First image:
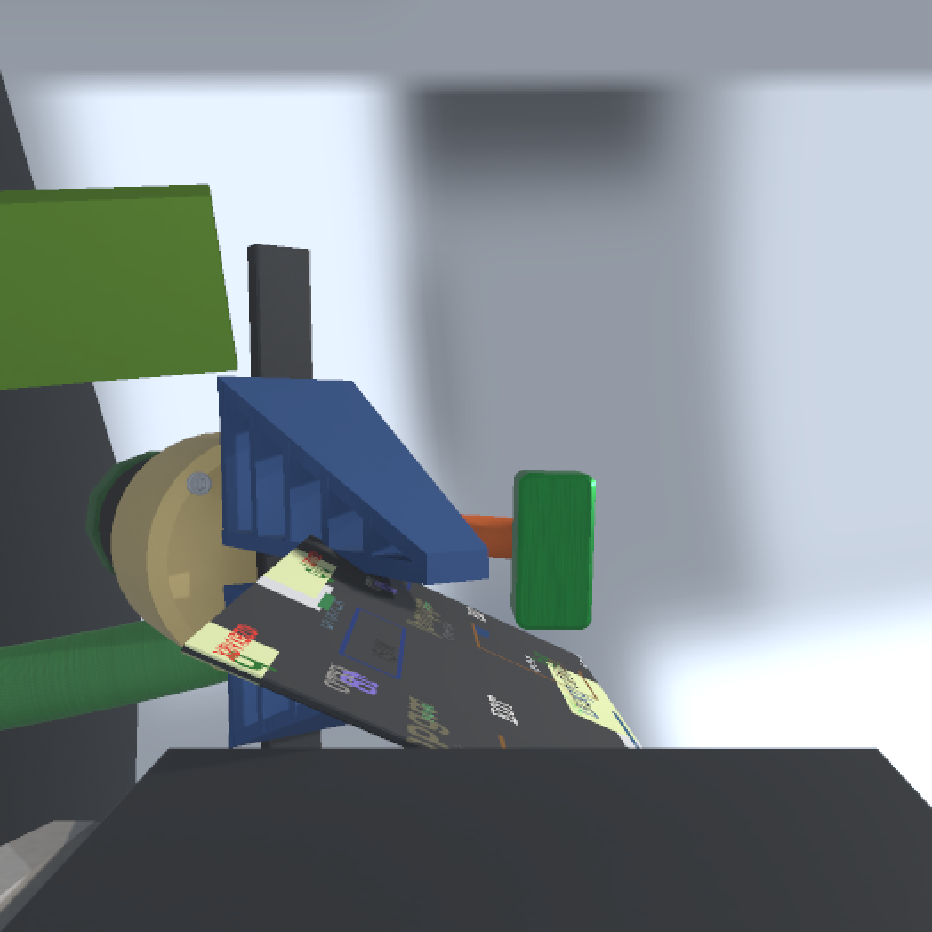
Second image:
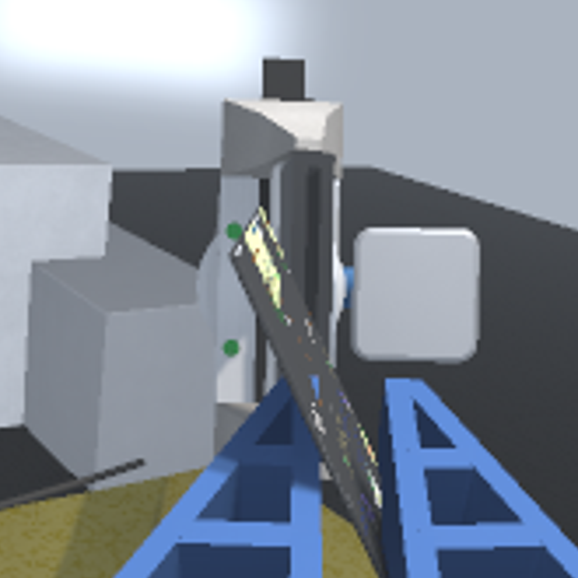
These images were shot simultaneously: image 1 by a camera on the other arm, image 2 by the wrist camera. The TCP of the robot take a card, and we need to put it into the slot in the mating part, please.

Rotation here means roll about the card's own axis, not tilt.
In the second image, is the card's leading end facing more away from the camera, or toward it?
away
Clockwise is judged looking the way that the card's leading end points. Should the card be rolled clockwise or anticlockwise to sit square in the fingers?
clockwise
